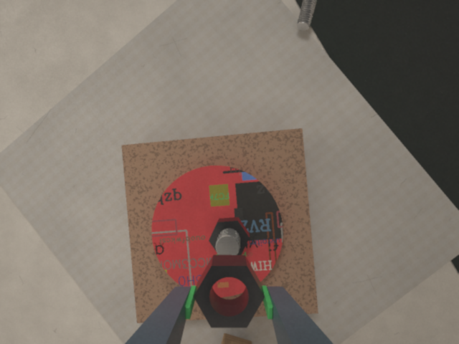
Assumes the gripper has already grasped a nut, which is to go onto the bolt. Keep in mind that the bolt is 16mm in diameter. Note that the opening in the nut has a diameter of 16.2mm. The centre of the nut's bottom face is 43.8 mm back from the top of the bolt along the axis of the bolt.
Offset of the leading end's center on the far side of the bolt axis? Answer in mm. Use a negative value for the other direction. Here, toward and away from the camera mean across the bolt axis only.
2

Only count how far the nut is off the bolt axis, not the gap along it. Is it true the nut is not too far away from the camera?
No
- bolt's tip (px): (227, 247)
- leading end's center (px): (229, 282)
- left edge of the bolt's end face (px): (216, 245)
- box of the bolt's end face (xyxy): [216, 236, 238, 258]
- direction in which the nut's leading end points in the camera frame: [0.00, 0.00, 1.00]
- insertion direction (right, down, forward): [0.05, -0.01, 1.00]
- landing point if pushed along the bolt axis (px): (232, 251)
